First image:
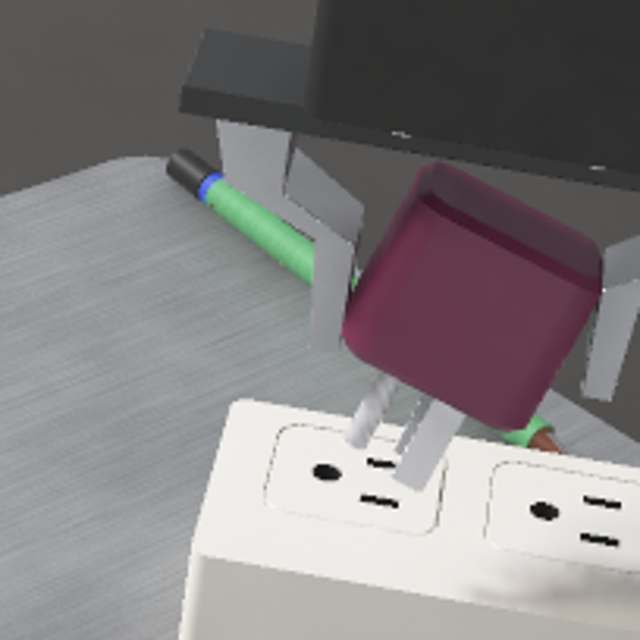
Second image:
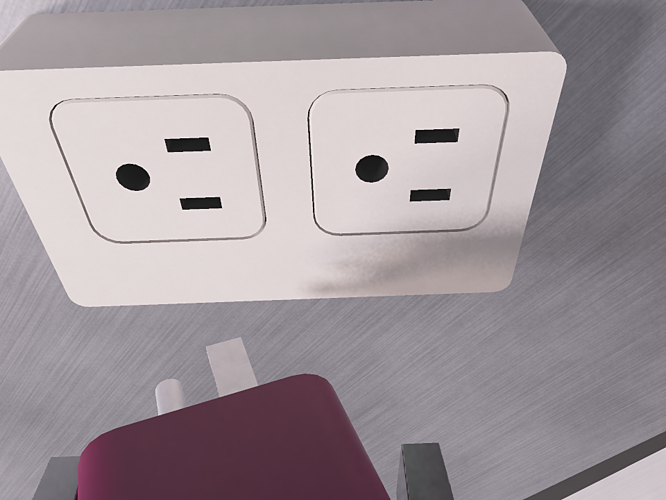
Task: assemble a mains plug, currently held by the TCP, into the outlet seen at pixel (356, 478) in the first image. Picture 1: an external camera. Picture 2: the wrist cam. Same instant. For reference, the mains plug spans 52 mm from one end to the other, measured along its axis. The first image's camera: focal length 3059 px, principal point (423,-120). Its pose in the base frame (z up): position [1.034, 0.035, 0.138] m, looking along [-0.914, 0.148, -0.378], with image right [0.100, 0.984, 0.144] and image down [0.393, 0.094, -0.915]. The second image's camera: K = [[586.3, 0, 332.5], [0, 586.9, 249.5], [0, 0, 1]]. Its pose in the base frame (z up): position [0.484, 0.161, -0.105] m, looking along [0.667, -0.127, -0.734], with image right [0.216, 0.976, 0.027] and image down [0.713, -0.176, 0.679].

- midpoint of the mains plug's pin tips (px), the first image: (381,458)
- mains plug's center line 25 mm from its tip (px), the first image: (446,343)
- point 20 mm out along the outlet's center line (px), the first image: (370,389)
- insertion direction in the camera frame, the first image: [-0.14, 0.91, 0.38]
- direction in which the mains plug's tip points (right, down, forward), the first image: [-0.47, 0.87, 0.18]
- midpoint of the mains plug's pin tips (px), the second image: (201,378)
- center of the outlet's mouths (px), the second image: (166,176)
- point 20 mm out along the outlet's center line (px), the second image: (142,252)
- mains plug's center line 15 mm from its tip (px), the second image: (216,438)
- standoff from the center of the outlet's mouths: 23 mm
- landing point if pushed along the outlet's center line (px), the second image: (216,284)
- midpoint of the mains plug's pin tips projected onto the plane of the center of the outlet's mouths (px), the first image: (364,566)
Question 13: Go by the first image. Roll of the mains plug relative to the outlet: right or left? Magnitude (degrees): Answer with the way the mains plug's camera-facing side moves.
0 degrees
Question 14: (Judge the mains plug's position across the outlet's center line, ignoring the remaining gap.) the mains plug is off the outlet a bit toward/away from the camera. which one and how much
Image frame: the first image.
toward, 28 mm
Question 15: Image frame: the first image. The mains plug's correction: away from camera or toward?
Away from the camera.
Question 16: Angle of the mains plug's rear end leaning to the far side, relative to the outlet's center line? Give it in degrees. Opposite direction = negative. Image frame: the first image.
11
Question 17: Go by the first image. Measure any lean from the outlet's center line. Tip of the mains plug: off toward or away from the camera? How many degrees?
Toward, 11°
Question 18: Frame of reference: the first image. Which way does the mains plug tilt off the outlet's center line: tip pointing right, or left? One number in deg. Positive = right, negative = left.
-19
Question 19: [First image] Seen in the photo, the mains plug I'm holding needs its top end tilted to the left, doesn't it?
Yes
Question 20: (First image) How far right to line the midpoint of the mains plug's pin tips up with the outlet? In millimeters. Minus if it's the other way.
-4
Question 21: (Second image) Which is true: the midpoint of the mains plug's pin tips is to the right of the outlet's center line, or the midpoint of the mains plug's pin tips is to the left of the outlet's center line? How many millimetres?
14 mm right
